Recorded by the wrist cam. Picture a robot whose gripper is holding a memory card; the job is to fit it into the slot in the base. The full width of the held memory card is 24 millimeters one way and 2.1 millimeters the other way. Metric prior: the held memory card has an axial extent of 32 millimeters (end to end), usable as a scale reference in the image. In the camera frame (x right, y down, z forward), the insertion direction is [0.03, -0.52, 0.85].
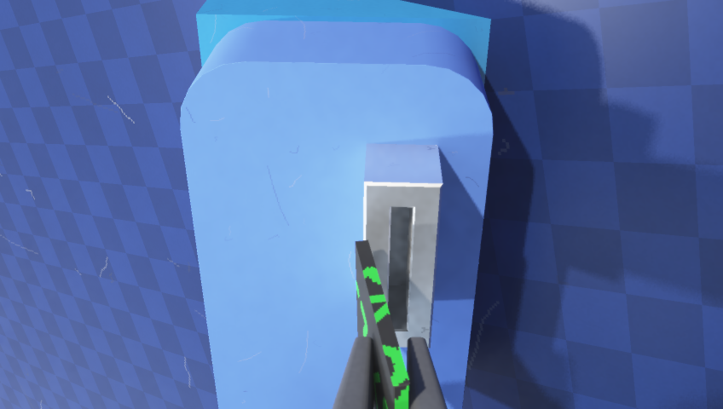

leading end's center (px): (362, 299)
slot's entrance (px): (399, 272)
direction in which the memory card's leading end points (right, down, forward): [-0.15, -0.51, 0.85]
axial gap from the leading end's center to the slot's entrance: 3.3 mm
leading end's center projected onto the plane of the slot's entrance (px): (363, 287)

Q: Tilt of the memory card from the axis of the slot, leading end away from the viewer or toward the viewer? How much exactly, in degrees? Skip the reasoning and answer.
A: 1° away

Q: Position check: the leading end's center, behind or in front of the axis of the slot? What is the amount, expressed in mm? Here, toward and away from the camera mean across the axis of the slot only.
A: 3.4 mm behind

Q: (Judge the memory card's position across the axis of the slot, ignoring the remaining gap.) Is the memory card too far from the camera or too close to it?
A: Too far from the camera, by 3.4 mm.

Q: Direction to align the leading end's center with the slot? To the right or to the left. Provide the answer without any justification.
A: right

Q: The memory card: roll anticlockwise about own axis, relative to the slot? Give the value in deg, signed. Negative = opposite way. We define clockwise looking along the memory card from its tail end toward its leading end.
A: 1

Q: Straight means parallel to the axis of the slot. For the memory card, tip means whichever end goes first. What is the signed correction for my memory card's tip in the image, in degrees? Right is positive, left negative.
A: 11°
